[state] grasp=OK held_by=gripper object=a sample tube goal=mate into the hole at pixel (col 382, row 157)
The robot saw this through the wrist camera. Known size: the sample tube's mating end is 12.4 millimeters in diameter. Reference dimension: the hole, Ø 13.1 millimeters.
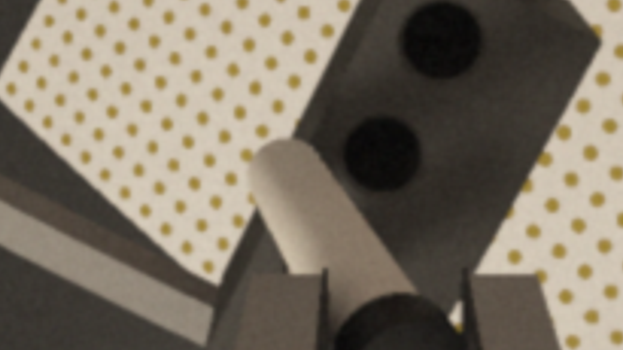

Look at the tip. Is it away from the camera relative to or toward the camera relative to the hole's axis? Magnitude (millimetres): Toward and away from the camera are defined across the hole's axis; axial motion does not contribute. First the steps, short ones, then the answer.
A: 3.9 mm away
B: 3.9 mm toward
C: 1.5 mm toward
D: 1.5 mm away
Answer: Tip at [283, 172], hole at [382, 157]
Gap along the axis ≈ 5.8 mm
Pushed straight in, it lands at [285, 160]
Its miss has a component of 8.7 px away from the camera
Scale that way ≈ 5.69 px/mm
Offset = 8.7 / 5.69 = 1.5 mm
Final answer: D
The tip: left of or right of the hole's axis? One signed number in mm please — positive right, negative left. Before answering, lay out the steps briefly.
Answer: Tip at [283, 172], hole at [382, 157]
Gap along the axis ≈ 5.8 mm
Pushed straight in, it lands at [285, 160]
Its miss has a component of 97.1 px left
Scale that way ≈ 6.01 px/mm
Offset = 97.1 / 6.01 = 16.2 mm
Final answer: -16.2
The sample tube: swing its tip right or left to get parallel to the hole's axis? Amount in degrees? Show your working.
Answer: Tip at [283, 172]
50 mm back along its center line: [363, 302]
If it were straight, that would be at [262, 305]
The difference has a component of 101.0 px right
At about 7.96 px/mm, that's 101.0 / 7.96 = 12.7 mm
Its tail end leans asin(12.7 / 50) = 15° that way, so its tip points left
Final answer: Right, 15°
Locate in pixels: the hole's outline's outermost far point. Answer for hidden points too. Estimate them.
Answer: [380, 194]
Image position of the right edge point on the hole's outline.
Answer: [421, 159]
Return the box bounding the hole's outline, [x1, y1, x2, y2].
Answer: [343, 119, 421, 194]
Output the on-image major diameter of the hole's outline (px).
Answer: 79 px
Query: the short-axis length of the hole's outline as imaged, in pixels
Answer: 74 px
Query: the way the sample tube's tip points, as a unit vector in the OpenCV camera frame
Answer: [-0.29, -0.24, 0.92]
